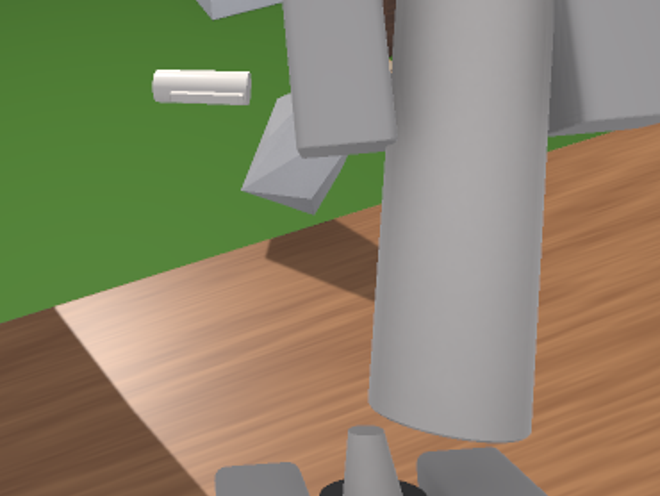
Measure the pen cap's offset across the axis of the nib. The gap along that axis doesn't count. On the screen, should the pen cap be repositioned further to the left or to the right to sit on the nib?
It should be repositioned further to the left.

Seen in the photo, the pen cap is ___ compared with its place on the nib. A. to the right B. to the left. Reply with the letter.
A

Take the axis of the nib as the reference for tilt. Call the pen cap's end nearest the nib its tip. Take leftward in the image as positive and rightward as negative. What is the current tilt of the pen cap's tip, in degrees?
10°

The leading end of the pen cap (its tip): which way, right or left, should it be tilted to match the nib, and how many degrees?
Right, 10°

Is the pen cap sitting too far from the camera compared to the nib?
No
